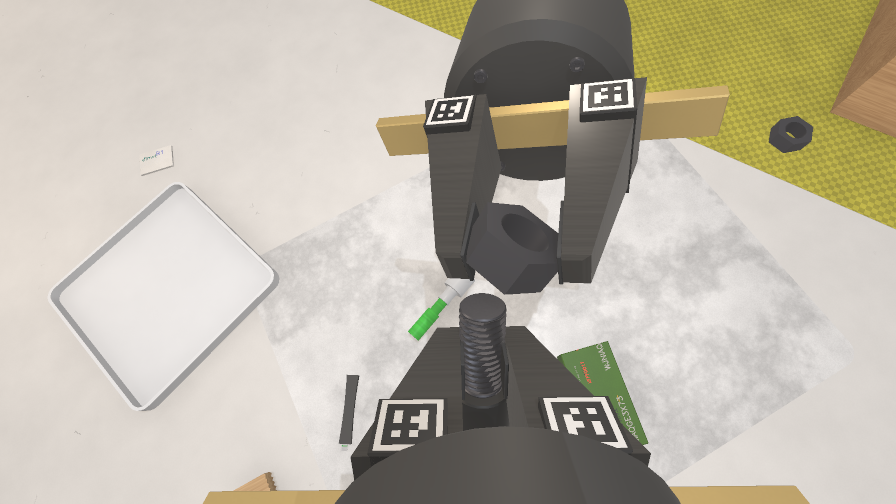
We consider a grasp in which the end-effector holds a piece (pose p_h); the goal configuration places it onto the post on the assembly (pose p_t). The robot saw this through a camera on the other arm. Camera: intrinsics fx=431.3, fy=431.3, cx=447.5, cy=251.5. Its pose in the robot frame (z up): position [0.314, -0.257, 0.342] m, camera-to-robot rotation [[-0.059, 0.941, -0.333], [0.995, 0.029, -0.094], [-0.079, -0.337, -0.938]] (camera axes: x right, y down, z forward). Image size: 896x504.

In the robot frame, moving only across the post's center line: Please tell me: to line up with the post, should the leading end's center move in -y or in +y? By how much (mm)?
6.2 mm -y

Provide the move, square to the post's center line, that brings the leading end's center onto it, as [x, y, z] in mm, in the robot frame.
[2.9, -6.2, 2.4]

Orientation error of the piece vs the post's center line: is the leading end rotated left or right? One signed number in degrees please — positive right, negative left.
-27

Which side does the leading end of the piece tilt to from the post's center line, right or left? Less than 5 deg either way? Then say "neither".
left

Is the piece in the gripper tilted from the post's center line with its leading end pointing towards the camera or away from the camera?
away

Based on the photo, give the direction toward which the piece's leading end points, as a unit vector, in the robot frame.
[0.48, -0.45, -0.76]

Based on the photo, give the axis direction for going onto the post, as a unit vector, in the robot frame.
[0.65, 0.01, -0.76]

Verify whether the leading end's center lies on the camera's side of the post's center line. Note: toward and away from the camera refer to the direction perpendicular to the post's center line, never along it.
no

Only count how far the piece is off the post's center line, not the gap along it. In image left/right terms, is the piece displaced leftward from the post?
No

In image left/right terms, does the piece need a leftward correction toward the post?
Yes
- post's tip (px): [482, 305]
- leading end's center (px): [503, 262]
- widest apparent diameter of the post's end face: 44 px
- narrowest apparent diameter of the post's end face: 26 px
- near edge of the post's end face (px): [481, 319]
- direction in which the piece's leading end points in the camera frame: [-0.41, 0.69, 0.59]
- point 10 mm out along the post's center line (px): [482, 280]
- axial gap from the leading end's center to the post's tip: 14.3 mm
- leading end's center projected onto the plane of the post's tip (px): [501, 299]
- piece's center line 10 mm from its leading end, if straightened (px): [504, 234]
